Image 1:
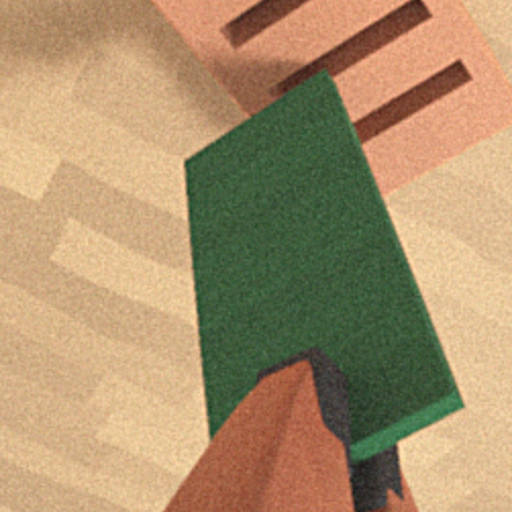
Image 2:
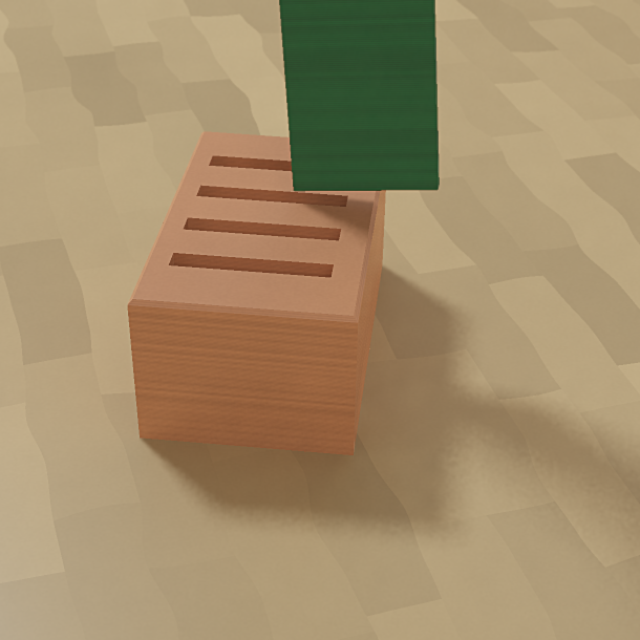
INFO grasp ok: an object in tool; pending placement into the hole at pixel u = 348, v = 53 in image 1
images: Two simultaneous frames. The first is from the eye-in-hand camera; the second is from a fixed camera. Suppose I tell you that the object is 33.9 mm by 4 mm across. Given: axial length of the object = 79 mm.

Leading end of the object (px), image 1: (258,121)
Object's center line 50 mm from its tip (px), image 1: (299,300)
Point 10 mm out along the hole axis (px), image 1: (350,73)
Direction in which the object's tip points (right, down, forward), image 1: [-0.17, -0.61, 0.78]
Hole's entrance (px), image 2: (272,195)
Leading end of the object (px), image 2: (366,188)
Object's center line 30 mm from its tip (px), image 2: (359,58)
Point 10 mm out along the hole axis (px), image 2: (272,157)
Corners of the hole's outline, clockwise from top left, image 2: (200,185), (348,195), (345,206), (196,196)
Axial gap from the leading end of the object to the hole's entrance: 3.4 mm
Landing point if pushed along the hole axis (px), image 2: (365,201)
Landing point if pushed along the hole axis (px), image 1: (259,114)

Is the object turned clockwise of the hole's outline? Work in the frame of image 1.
Yes.

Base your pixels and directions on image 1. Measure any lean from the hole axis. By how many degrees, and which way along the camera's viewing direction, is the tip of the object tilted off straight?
5° toward the camera

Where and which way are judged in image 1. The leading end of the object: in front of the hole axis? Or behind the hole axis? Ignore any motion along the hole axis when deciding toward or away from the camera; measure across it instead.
Behind

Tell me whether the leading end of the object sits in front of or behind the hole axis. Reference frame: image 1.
Behind

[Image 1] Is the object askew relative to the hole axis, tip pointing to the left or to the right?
Left
